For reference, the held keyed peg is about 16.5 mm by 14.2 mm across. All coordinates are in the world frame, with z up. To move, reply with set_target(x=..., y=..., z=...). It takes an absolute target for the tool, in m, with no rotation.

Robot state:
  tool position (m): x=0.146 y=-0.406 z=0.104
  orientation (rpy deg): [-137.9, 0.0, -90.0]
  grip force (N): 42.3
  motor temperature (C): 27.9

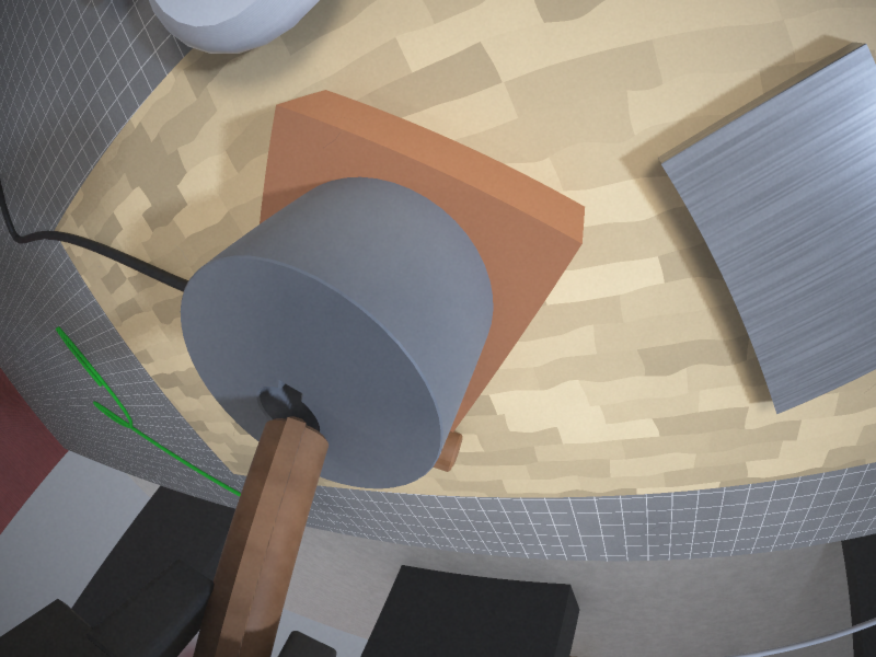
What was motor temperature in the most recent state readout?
27.9 C

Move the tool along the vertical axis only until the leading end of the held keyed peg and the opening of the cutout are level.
set_target(x=0.146, y=-0.406, z=0.102)
